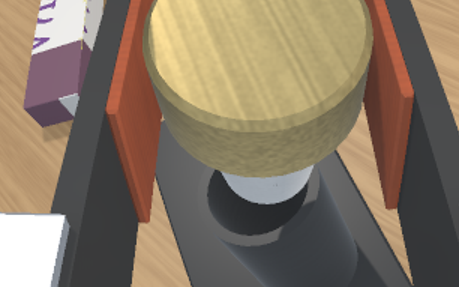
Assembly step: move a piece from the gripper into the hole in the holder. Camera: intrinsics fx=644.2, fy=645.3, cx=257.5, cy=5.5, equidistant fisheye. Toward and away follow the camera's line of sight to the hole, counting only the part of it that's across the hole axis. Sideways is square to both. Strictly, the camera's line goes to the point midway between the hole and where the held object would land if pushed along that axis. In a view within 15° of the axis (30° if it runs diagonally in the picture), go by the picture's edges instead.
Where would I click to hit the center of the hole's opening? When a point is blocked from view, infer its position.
[256, 186]
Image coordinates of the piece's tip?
[267, 162]
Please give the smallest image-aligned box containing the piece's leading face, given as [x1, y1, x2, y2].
[222, 123, 311, 204]
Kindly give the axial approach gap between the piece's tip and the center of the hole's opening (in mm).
14.3
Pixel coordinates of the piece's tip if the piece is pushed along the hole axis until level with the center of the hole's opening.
[288, 197]
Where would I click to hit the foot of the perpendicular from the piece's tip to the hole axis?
[233, 152]
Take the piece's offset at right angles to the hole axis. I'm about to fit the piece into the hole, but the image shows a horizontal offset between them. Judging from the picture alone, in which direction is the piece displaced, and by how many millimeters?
Right, 4.0 mm.
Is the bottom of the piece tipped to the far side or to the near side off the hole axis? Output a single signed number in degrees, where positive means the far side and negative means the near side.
11
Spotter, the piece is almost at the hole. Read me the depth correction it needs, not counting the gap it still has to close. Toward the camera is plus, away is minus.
-5.8 mm
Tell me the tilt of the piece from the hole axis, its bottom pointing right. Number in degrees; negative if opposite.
-11
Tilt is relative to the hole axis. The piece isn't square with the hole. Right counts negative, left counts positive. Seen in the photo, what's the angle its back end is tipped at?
-11°
